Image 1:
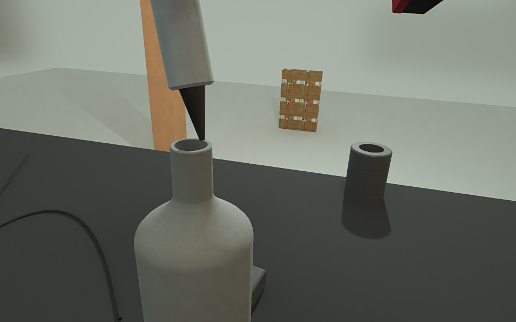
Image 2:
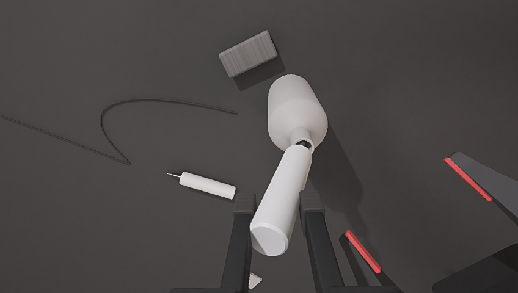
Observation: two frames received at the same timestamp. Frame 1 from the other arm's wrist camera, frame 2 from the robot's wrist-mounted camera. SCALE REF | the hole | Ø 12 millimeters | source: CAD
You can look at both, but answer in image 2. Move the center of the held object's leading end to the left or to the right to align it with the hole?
Left
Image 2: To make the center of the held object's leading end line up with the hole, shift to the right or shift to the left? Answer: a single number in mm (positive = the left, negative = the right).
+1.4
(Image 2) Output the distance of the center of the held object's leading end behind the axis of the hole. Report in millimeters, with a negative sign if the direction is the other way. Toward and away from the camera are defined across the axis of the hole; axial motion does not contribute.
-4.6
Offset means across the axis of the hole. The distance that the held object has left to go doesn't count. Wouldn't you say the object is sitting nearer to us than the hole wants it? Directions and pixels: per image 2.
Yes
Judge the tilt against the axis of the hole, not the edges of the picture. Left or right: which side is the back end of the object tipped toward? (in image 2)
Left
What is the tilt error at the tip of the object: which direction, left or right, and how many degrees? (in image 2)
Right, 15°
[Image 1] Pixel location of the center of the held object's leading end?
(202, 140)
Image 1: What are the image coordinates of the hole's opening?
(191, 144)
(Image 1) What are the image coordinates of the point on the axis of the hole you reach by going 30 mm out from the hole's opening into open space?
(187, 58)
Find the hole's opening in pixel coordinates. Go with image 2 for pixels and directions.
(303, 148)
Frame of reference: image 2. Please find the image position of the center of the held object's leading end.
(303, 142)
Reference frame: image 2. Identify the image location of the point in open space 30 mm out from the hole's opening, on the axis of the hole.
(309, 172)
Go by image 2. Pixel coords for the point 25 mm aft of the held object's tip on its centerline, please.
(296, 161)
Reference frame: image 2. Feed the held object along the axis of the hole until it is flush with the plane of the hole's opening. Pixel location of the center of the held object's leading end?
(303, 142)
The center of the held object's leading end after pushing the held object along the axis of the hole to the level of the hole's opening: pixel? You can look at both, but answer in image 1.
(202, 142)
